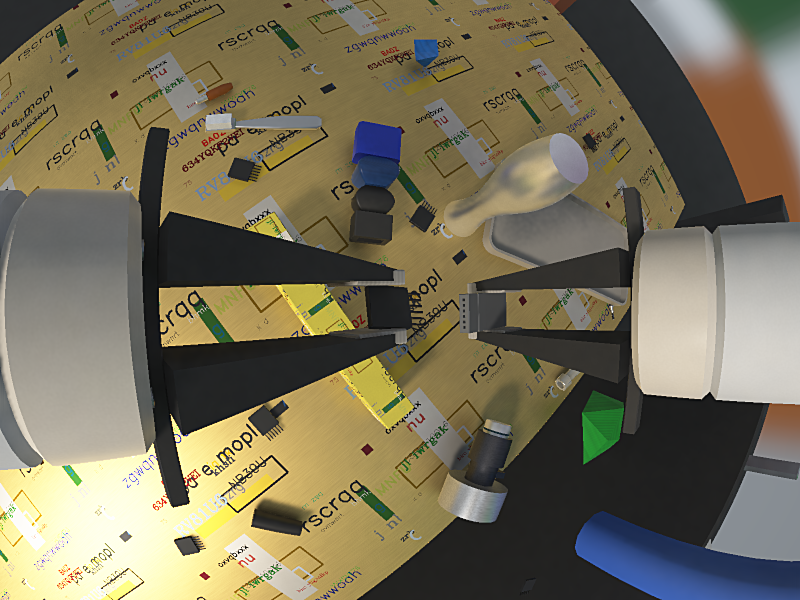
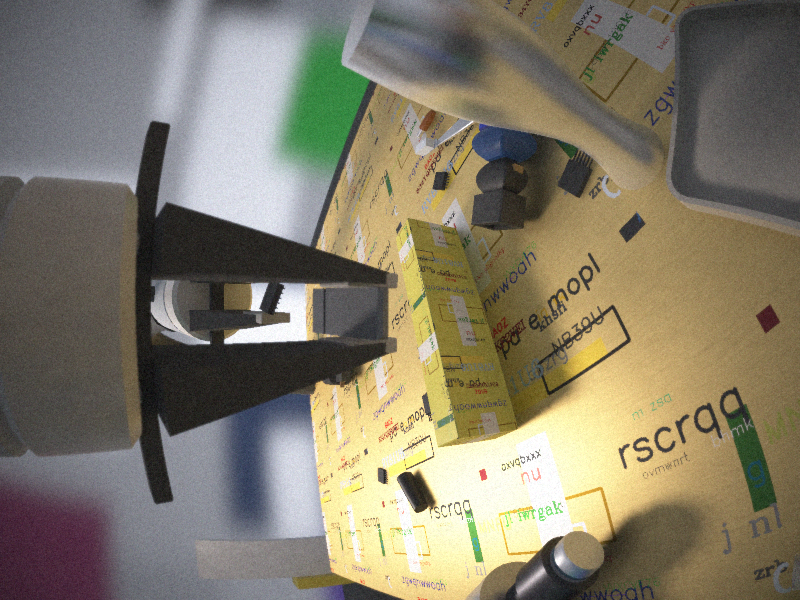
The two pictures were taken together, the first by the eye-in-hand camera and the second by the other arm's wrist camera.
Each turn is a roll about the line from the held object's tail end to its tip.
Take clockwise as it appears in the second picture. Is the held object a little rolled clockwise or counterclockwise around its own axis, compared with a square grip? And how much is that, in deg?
19° clockwise
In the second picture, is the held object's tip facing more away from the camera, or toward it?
Toward
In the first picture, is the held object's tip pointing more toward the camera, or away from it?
Away
